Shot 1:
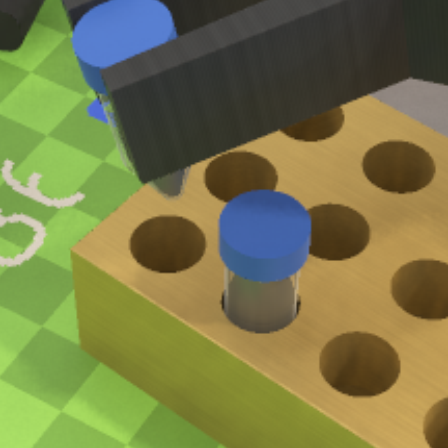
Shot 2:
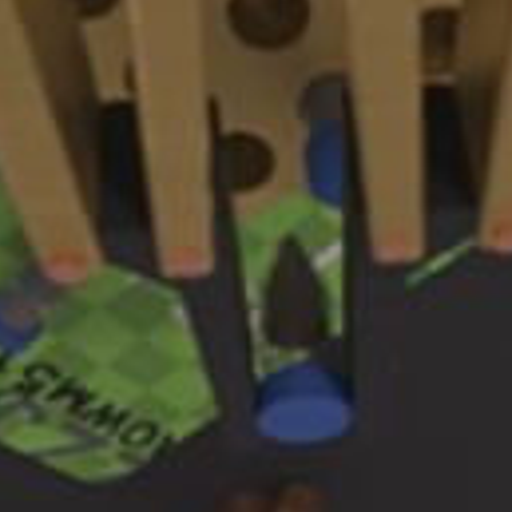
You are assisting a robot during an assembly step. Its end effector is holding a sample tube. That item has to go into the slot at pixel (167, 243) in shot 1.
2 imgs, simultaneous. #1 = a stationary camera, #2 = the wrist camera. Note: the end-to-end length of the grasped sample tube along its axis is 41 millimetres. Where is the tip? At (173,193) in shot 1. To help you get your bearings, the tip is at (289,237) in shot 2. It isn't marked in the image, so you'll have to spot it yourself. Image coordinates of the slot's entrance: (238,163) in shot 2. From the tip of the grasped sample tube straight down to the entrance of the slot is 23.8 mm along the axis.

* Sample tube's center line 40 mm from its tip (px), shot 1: (123,36)
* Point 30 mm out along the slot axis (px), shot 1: (165,138)
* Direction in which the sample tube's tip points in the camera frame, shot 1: [0.19, 0.57, 0.80]
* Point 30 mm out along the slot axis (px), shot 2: (249,257)
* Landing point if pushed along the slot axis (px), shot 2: (278,165)
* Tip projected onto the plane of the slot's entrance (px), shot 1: (175,275)

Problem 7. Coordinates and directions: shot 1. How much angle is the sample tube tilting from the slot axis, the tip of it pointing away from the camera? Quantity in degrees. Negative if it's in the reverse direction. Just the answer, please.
+1.3

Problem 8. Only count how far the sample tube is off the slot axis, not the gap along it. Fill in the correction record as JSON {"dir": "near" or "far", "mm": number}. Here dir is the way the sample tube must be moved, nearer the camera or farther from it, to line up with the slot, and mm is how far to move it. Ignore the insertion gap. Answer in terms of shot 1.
{"dir": "far", "mm": 8.4}

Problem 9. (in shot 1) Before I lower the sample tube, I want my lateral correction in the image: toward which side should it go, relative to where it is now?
The left.

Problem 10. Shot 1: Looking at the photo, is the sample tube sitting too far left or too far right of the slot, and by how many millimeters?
Too far right, 1.4 mm

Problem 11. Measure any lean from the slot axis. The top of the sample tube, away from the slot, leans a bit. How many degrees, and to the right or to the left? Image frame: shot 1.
11.4° to the left
